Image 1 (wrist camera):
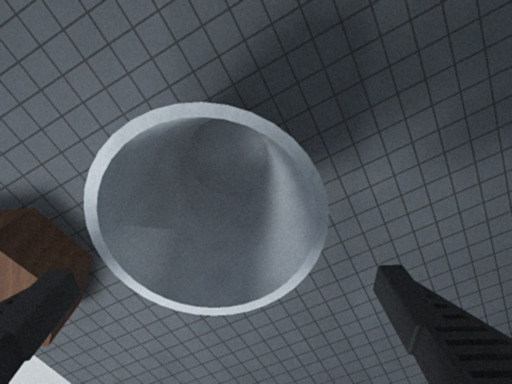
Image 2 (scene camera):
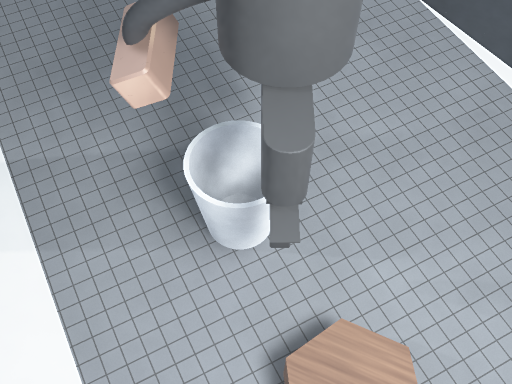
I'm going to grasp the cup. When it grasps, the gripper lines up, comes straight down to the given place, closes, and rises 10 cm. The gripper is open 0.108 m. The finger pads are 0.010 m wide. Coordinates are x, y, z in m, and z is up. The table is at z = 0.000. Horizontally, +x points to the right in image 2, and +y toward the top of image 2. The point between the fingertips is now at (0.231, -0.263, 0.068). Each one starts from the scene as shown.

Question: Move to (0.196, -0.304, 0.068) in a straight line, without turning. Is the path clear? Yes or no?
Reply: No

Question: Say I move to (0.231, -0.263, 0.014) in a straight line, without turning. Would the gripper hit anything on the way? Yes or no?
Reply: Yes

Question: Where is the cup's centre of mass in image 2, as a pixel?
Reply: (239, 195)

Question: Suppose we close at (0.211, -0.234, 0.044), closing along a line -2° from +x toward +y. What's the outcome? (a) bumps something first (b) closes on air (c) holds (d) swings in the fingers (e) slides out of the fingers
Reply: e

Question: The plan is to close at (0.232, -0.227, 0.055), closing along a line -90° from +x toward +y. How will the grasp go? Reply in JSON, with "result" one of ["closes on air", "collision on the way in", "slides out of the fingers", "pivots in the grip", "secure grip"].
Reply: {"result": "collision on the way in"}

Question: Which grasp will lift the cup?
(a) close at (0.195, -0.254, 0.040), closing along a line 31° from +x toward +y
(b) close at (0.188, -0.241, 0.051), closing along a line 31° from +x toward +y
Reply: (a)

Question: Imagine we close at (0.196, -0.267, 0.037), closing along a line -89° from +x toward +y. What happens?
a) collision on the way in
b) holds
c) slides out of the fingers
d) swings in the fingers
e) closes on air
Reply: b

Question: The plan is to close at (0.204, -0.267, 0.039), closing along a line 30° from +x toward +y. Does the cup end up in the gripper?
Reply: Yes

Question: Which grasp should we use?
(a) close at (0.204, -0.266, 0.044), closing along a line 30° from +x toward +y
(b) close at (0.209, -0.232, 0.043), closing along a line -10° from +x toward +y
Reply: (a)

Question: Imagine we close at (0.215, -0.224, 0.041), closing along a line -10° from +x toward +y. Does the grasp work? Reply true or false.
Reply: false

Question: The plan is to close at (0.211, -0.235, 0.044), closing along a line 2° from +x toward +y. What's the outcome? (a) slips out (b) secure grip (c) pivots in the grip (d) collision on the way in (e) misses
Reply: a
